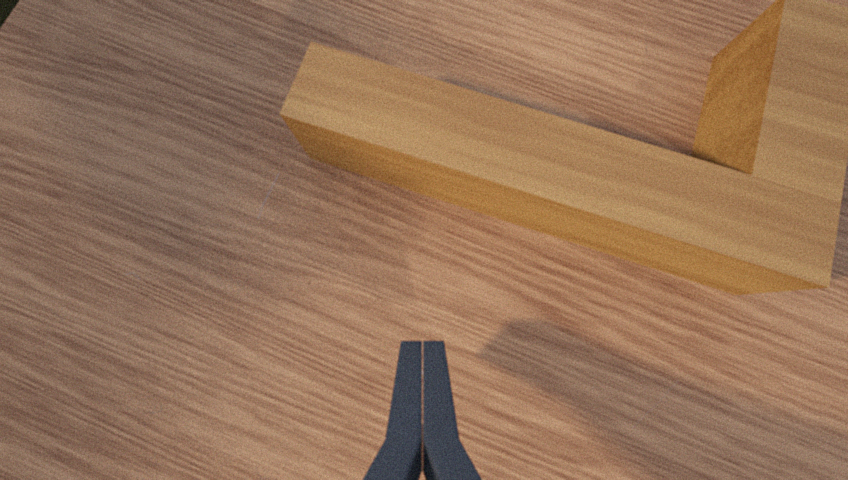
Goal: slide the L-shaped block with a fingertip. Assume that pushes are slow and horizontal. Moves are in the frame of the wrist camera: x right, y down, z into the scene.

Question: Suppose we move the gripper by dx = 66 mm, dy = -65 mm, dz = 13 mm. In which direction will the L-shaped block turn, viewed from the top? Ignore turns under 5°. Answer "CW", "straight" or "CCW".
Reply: straight

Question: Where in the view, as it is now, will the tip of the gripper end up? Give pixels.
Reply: [632, 137]

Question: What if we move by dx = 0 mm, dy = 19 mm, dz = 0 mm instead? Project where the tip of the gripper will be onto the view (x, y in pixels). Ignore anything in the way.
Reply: [422, 424]

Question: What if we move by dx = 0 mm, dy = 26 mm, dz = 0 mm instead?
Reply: [422, 450]

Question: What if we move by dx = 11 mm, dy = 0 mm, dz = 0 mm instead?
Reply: [462, 357]

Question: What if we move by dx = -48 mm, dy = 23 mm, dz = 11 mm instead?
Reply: [266, 421]
